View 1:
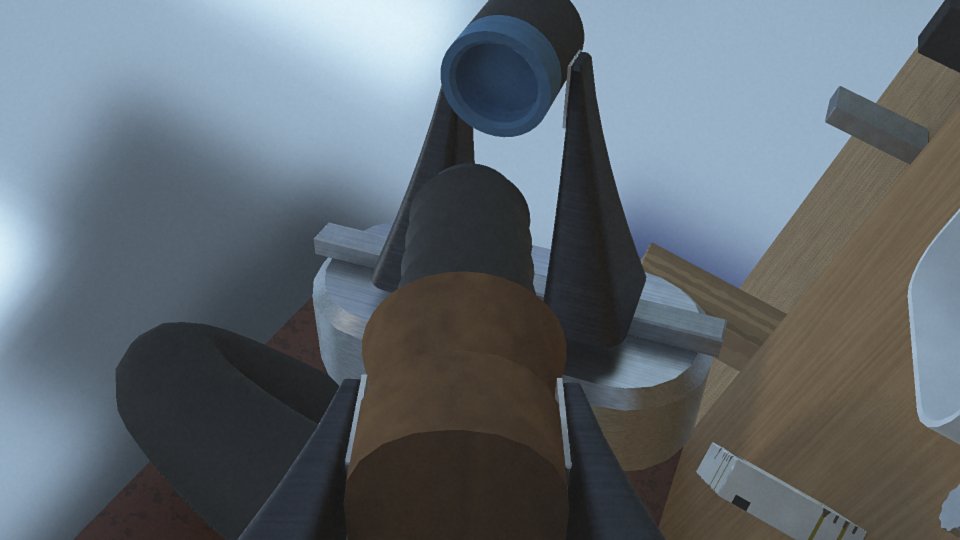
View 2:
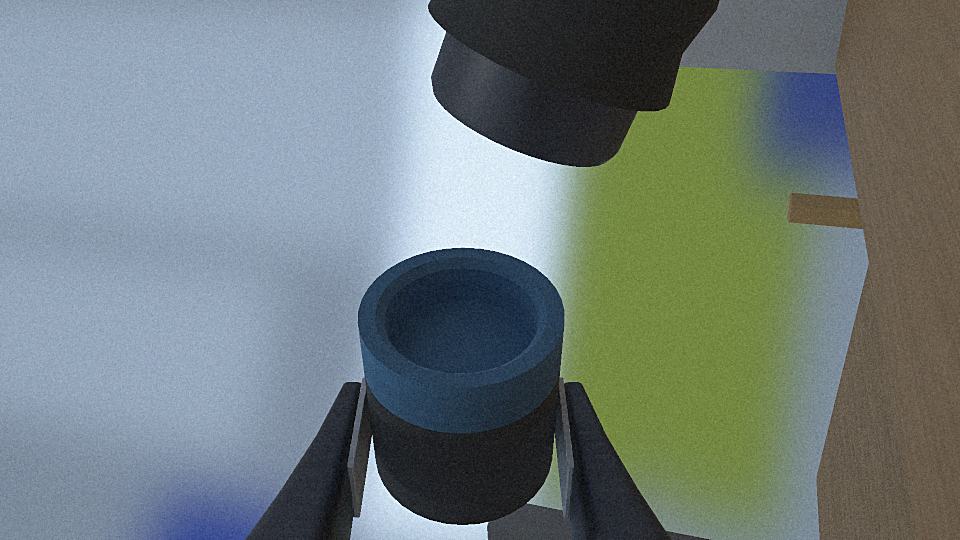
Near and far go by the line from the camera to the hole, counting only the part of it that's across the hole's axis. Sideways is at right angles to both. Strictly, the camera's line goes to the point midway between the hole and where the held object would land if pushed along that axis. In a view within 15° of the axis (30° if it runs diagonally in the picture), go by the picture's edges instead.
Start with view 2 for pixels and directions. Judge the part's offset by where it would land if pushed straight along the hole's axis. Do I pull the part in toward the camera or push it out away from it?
Push it out away from the camera, 6.7 mm.
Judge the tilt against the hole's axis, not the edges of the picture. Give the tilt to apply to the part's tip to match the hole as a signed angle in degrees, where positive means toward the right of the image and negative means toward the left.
+19.9°
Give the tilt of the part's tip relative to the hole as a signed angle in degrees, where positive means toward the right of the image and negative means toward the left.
-19.9°
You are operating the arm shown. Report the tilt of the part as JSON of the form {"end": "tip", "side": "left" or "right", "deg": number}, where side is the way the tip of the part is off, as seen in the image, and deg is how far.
{"end": "tip", "side": "left", "deg": 19.9}
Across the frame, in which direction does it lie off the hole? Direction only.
right
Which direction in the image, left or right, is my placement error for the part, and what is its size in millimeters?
Right, 5.7 mm
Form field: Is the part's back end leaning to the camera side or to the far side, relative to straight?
The back end leans 9.0° to the far side.
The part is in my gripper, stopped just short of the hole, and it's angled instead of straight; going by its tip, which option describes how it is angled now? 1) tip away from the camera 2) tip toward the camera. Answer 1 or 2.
2
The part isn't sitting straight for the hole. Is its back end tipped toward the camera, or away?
Away
